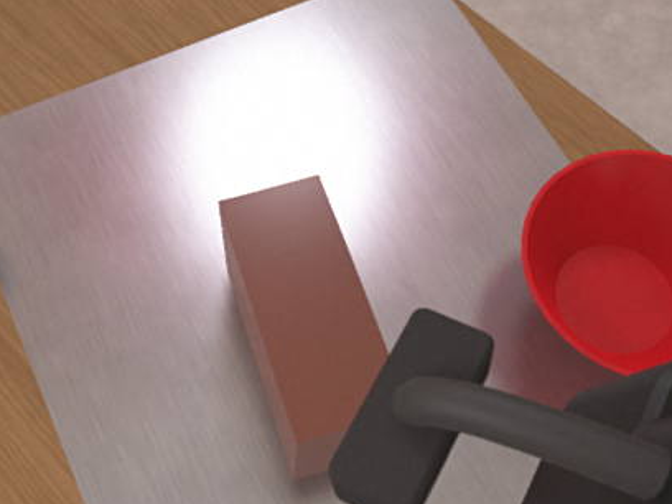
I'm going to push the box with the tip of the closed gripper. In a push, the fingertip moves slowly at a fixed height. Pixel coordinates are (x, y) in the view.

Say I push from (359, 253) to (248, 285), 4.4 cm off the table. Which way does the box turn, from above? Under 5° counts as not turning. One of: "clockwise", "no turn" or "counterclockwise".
counterclockwise
